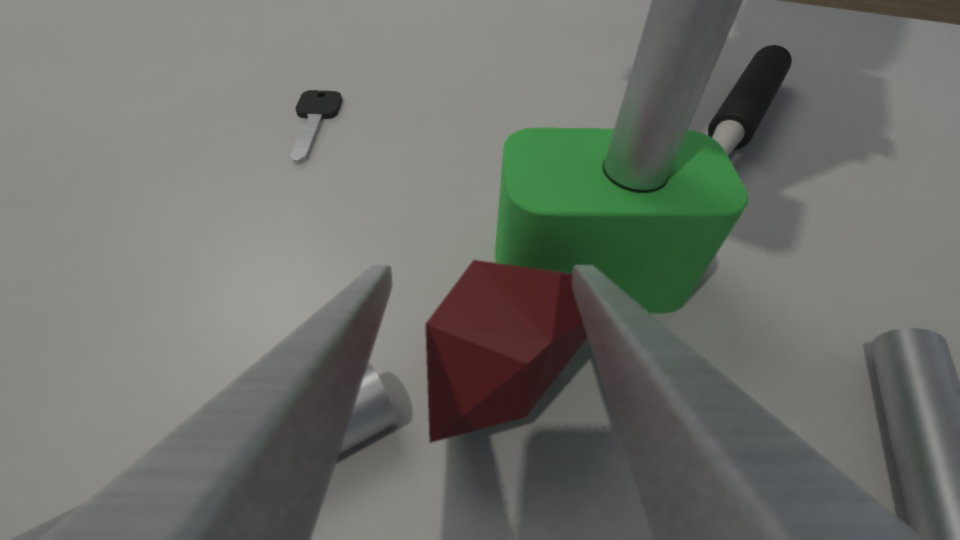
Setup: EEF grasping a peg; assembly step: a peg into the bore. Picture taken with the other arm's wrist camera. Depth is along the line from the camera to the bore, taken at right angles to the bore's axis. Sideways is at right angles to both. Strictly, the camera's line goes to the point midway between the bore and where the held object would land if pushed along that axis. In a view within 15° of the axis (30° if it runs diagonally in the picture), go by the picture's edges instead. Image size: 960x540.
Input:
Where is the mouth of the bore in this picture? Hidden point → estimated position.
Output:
(635,170)
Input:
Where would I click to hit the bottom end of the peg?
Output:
(635,169)
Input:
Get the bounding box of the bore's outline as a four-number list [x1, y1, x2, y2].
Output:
[602, 150, 668, 192]
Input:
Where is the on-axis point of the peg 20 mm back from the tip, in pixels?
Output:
(658,105)
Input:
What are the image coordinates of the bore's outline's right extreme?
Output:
(668,180)
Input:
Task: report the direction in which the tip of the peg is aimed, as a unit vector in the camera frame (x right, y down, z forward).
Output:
[-0.05, 0.66, 0.75]
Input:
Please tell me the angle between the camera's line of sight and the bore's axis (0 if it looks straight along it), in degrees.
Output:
53
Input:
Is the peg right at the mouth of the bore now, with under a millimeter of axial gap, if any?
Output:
Yes
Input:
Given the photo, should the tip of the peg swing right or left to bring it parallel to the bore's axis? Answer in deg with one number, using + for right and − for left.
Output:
0
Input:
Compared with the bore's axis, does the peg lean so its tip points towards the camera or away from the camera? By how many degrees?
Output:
3 degrees towards
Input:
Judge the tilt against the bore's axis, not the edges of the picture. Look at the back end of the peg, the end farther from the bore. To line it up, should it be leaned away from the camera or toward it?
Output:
Toward it
